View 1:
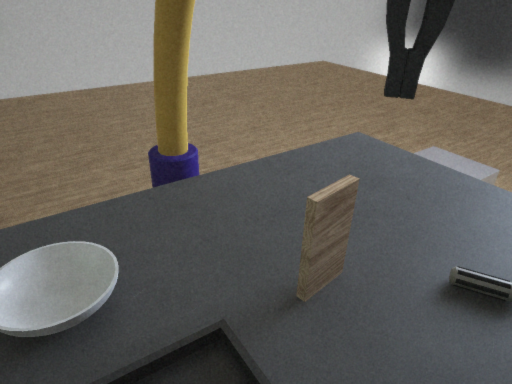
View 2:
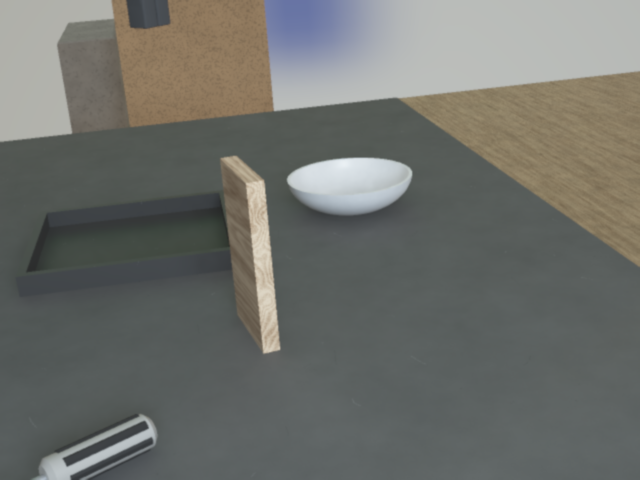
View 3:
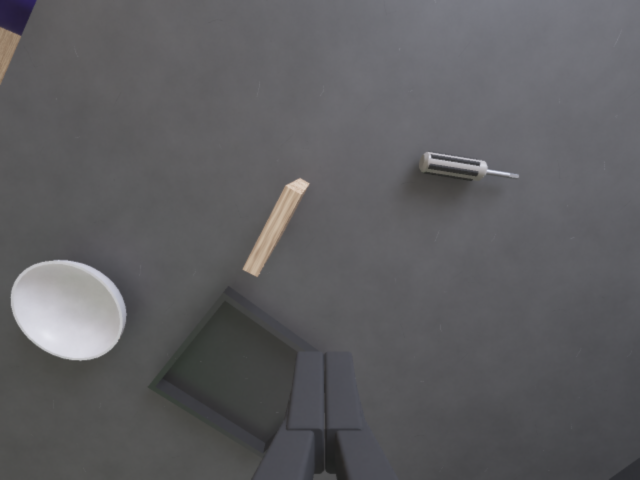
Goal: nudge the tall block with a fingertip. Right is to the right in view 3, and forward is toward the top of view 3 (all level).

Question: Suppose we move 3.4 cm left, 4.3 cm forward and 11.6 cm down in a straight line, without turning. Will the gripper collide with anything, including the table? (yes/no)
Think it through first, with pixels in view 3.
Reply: Path of the gripper's tip: (324, 369) to (278, 211)
Height above the table: 22.4 cm to 10.8 cm
After 11.0 cm, a finger hits the tall block at (280, 212).
Answer: yes
